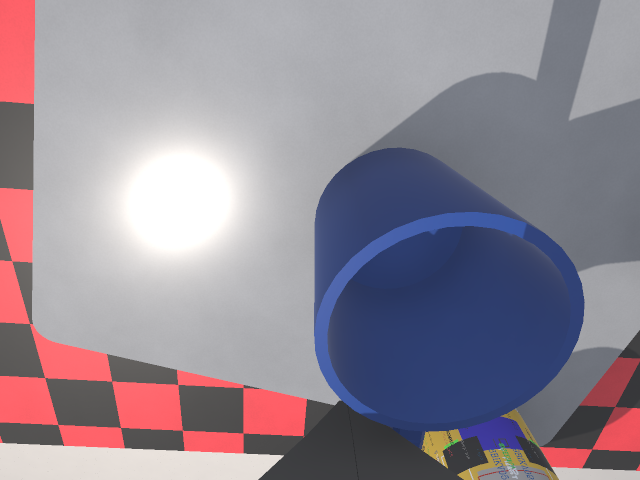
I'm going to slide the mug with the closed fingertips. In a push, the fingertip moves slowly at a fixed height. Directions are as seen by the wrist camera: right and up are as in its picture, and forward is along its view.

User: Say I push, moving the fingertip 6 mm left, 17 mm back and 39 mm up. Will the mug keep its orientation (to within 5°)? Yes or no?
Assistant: No

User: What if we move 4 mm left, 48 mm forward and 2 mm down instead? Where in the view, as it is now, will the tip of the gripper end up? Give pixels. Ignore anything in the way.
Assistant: (331, 370)

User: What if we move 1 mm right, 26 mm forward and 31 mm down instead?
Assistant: (345, 446)

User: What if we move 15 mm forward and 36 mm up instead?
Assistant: (344, 308)

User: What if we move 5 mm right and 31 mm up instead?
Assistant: (358, 327)

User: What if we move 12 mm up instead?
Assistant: (346, 375)

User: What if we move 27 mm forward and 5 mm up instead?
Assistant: (342, 370)
